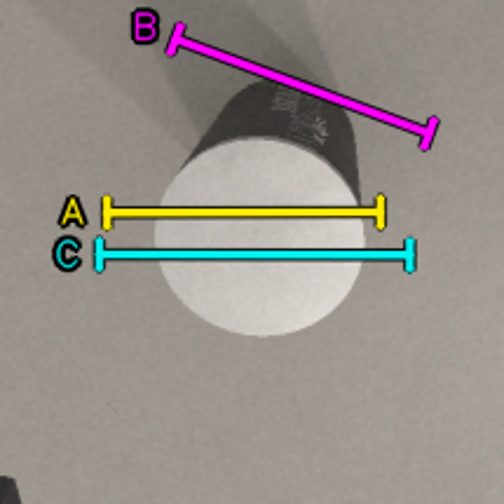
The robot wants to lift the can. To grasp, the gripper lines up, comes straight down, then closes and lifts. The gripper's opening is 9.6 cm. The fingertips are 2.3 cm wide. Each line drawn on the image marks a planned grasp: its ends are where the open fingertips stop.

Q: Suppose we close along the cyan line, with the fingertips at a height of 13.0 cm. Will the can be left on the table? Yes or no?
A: Yes
